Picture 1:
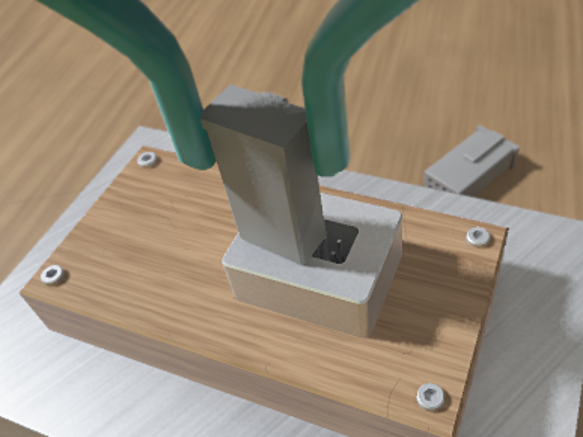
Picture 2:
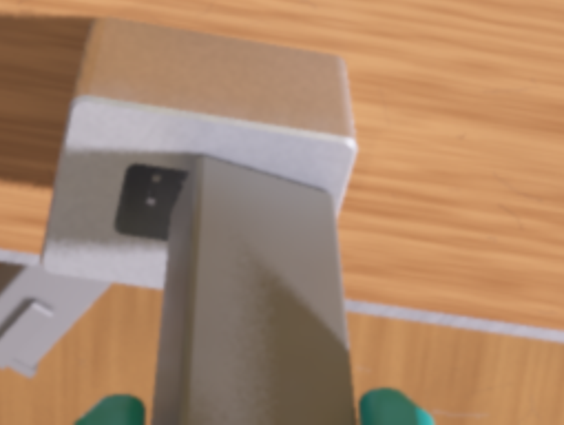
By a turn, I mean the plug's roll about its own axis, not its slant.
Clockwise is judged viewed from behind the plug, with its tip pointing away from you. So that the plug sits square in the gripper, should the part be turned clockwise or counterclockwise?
counterclockwise
